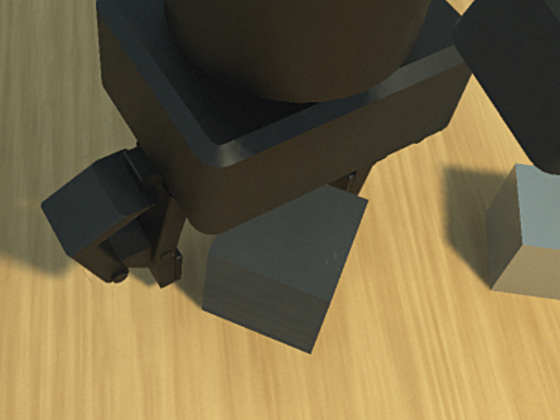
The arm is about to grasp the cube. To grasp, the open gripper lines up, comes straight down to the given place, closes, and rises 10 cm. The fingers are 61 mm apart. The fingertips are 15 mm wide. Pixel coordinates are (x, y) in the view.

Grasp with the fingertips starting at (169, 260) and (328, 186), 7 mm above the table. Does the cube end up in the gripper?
No
